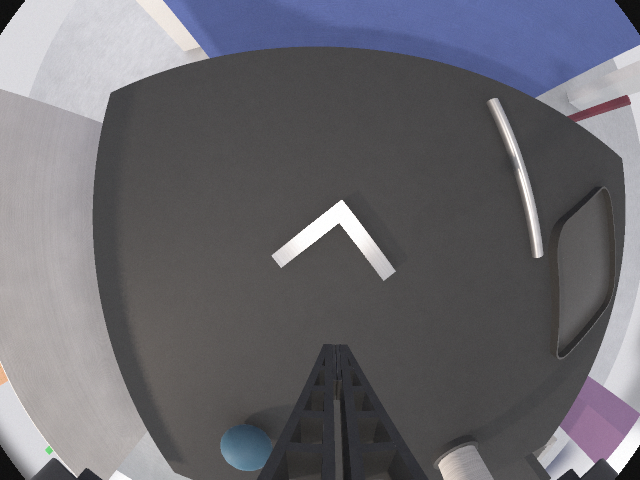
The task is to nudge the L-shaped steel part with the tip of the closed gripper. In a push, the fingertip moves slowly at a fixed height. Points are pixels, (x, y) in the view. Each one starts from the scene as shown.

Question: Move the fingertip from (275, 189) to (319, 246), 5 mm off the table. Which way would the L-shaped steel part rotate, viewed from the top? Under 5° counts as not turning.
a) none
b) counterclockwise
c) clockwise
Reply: b

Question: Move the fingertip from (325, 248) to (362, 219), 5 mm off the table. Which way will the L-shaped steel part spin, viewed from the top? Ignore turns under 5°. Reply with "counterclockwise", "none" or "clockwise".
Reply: none

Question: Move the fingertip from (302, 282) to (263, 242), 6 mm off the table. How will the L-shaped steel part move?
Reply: It slides, and turns clockwise by about 25° (seen from above).
